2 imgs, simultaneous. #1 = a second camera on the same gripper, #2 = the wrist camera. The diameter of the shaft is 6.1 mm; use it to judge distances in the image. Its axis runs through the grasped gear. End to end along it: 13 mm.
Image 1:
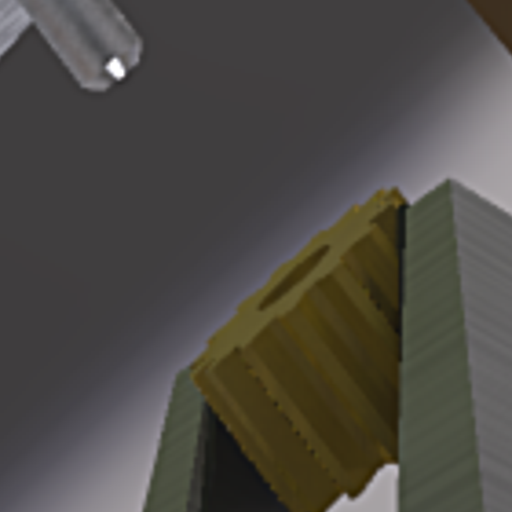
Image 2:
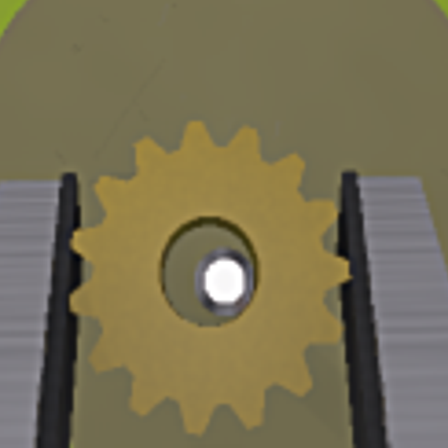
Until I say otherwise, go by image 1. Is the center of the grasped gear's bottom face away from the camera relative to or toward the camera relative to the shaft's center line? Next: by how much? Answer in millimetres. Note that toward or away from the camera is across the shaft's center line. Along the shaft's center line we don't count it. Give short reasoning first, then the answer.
Leading end at (294, 277), shaft at (121, 75)
Gap along the axis ≈ 21.8 mm
Pushed straight on, it lands at (132, 65)
Its miss has a component of 0.4 px toward the camera
Scale that way ≈ 0.37 px/mm
Offset = 0.4 / 0.37 = 1.1 mm
Final answer: 1.1 mm toward
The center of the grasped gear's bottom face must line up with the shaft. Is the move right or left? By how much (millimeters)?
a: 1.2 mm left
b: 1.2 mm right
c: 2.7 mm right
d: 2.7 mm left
a
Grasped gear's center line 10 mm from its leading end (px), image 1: (371, 378)
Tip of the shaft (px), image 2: (224, 281)
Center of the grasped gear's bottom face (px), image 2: (208, 275)
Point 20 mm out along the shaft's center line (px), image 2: (226, 276)
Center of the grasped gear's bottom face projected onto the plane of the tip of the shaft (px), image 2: (209, 280)
